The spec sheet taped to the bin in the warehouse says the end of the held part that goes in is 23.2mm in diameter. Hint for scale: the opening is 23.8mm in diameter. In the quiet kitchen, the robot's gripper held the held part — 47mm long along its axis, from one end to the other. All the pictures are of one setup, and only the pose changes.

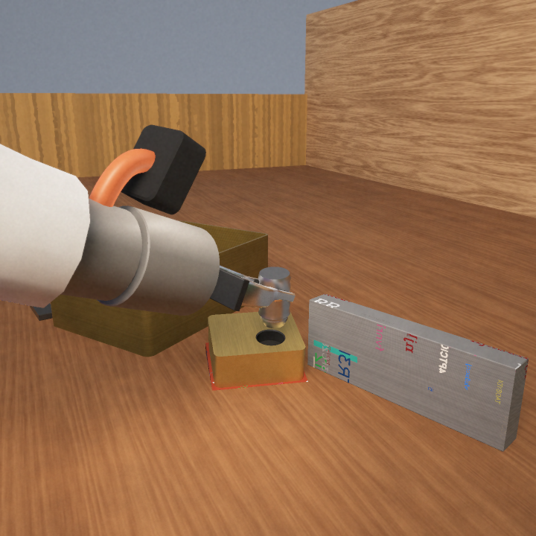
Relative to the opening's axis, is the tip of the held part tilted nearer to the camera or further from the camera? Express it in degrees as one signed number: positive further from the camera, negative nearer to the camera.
-1
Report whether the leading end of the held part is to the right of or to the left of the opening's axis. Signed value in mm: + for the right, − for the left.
2.7
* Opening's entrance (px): [270, 337]
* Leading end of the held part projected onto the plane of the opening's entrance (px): [273, 337]

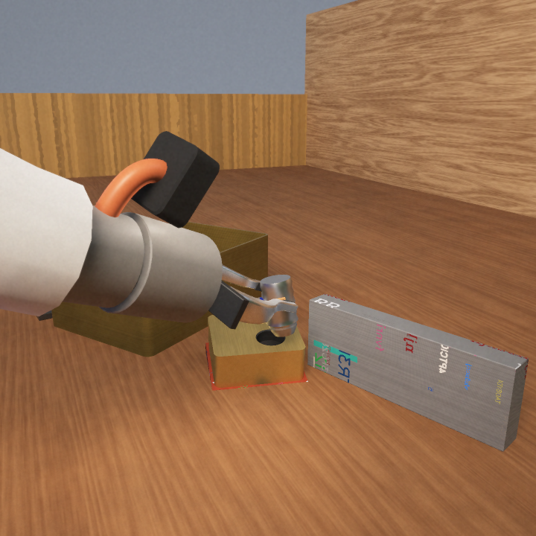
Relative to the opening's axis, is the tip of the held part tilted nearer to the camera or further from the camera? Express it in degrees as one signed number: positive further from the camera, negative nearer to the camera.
-11
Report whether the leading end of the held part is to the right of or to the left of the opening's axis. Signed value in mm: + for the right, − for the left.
11.4
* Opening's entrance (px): [270, 337]
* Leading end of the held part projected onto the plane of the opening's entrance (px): [283, 345]
